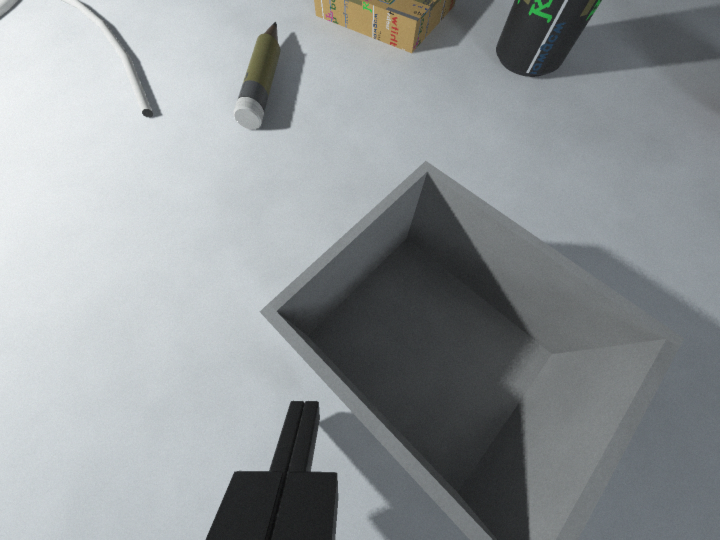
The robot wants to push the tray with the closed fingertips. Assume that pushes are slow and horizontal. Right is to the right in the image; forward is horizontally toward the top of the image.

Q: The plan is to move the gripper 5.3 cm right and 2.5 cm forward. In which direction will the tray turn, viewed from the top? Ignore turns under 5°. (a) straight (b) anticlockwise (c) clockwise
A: a
